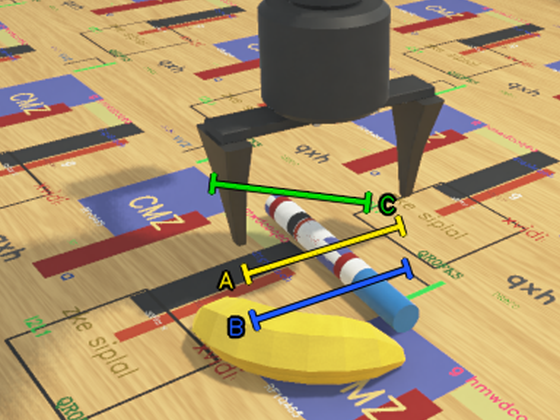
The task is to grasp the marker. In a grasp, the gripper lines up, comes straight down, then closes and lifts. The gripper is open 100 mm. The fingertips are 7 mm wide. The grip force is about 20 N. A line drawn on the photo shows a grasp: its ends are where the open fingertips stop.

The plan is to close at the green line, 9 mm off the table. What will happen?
The fingers miss it, and close on air.
